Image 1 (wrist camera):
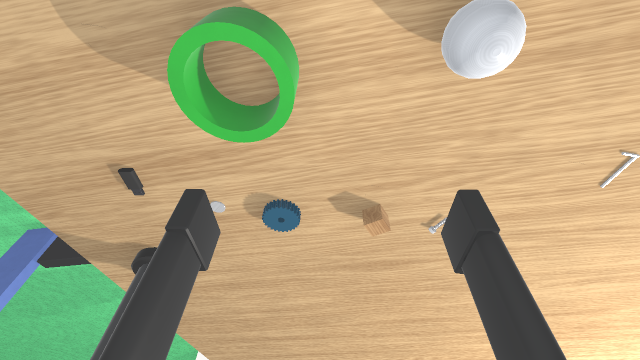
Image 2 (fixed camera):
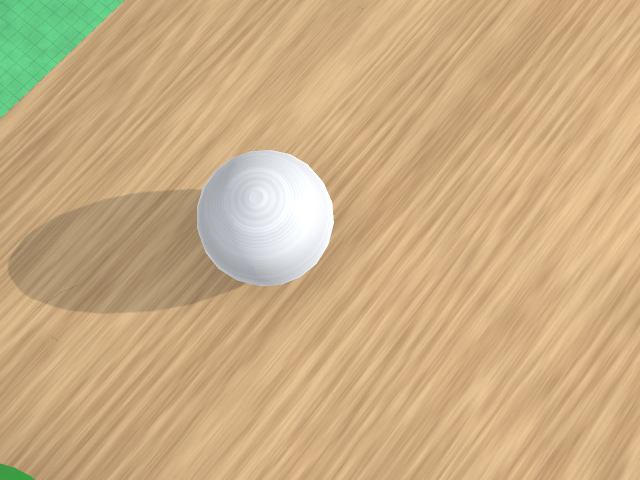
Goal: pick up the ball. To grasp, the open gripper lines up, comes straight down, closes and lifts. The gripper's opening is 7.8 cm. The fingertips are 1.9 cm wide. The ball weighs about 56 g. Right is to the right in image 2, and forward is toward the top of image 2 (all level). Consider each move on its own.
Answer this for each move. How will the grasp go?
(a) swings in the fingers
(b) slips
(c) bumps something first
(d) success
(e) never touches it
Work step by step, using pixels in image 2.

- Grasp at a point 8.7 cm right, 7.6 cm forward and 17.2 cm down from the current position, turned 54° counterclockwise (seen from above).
Open fingertips: (259, 132) and (273, 316)
Their height above the table: 3.3 cm
Way in: clear.
The fingers overlap it by 2.3 cm from their tips.
Width at the pads: 5.4 cm
Once gripped, the pads press on it about 10° from head-on.
Weight: about 56 g
Center of mass: (266, 218), 0.1 cm horizontally from the middle of where it's gripped
The pads can hold that.
Answer: d

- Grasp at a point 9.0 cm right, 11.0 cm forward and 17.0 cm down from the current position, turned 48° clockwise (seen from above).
Open fingertips: (185, 129) and (368, 149)
Their height above the table: 3.5 cm
Way in: clear.
The fingers overlap it by 0.8 cm from their tips.
They meet a corner or a slope.
That's too steep for friction to hold.
Answer: b

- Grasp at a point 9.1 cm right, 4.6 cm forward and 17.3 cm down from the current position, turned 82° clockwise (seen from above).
Open fingertips: (205, 230) and (351, 359)
Their height above the table: 3.1 cm
Way in: a finger hits the ball at (212, 196).
Answer: c
